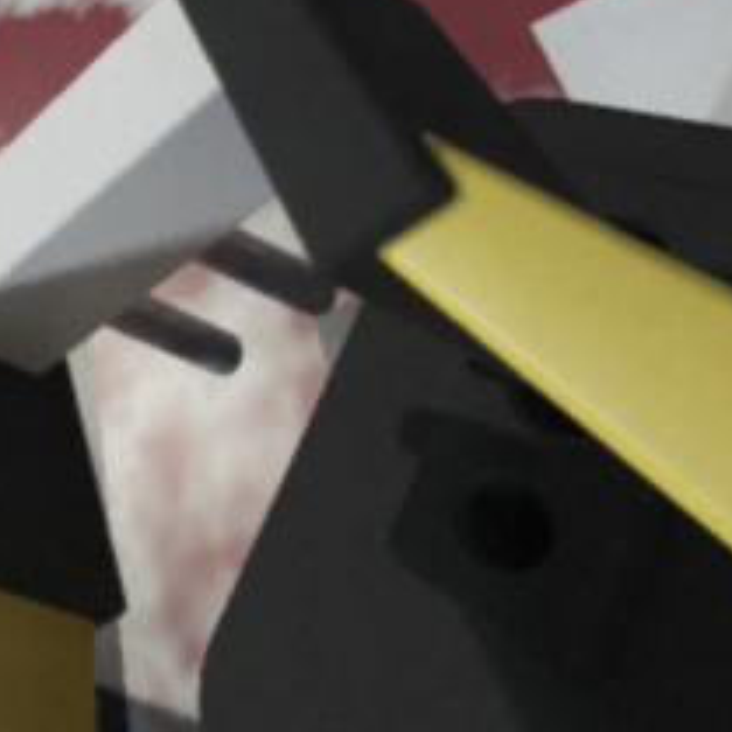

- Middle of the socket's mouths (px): [560, 391]
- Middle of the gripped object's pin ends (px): [316, 293]
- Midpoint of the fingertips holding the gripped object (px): [96, 148]
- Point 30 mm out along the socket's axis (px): [314, 263]
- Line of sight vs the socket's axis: 31°
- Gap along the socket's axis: 9.4 mm
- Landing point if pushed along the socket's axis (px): [380, 325]
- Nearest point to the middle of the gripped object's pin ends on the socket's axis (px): [488, 354]

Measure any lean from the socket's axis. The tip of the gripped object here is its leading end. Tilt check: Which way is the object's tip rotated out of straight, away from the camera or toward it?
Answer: The tip is rotated 2° toward the camera.

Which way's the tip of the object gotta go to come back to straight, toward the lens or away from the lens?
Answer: Away

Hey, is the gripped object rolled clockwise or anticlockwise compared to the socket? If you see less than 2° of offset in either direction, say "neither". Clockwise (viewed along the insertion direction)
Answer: Clockwise

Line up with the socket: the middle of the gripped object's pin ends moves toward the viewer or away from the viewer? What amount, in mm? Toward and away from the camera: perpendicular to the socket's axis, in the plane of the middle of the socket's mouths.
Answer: Toward, 16.6 mm

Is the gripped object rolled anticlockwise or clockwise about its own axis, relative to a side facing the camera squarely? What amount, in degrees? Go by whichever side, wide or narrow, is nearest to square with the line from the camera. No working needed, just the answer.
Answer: Clockwise, 34°
